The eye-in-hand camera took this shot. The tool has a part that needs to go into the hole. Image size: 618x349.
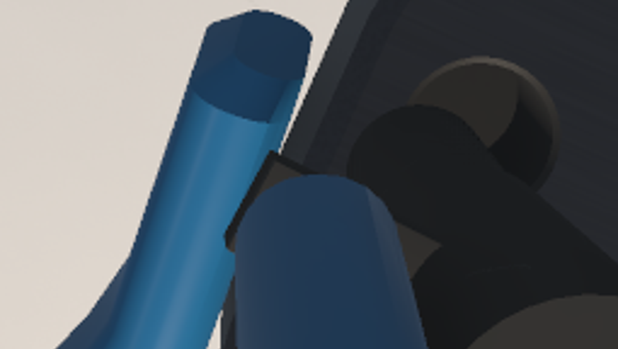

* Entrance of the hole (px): (479, 137)
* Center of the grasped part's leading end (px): (416, 172)
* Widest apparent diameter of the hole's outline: 149 px
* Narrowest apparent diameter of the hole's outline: 144 px
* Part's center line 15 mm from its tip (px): (465, 255)
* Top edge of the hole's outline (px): (481, 64)
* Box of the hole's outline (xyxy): [405, 64, 553, 209]
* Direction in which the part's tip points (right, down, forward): [-0.07, -0.25, 0.97]

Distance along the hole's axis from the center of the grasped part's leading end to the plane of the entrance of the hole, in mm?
Hard to tell when looking along the axis: roughly 0 to 6 mm. A side view would help.
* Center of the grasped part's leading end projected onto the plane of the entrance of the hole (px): (412, 165)

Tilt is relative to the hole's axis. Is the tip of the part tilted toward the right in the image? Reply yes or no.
no

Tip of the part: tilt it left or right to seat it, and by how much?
Right by 4°

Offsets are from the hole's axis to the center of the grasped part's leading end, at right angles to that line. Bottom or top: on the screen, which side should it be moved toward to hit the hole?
top

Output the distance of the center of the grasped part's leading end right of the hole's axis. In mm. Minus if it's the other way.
-3

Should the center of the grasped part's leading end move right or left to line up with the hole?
Right

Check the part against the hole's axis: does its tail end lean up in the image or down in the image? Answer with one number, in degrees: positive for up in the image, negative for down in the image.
-3
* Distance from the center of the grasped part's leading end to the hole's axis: 4 mm
